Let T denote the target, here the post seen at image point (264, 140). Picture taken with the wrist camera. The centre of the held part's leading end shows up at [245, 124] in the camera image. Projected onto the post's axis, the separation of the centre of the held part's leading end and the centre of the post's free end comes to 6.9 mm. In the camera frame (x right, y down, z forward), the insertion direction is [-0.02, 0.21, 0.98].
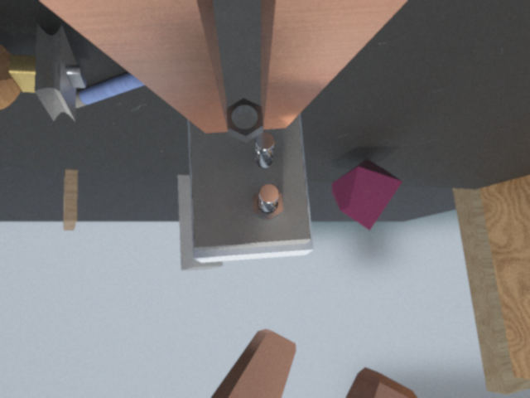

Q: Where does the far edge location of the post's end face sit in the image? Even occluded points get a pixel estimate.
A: [264, 131]
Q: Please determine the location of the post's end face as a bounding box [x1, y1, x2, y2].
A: [255, 131, 274, 150]
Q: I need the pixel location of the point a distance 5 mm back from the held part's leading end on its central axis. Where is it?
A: [244, 117]
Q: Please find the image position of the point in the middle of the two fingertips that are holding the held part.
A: [244, 115]
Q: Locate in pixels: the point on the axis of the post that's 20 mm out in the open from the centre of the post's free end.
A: [266, 113]
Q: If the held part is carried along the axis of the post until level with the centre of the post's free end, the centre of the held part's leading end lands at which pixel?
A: [245, 133]
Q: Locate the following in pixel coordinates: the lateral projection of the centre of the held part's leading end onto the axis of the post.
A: [265, 132]
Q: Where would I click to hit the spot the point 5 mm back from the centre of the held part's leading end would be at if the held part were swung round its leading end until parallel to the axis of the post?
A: [244, 117]
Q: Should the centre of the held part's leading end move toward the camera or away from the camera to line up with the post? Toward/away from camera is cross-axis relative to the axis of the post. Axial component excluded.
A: toward
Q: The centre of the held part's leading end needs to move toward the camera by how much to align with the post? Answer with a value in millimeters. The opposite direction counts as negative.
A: 2
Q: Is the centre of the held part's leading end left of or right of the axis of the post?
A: left
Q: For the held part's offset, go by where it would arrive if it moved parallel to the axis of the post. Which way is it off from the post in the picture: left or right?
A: Left
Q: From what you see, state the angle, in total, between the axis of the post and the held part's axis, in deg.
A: 0.4 deg
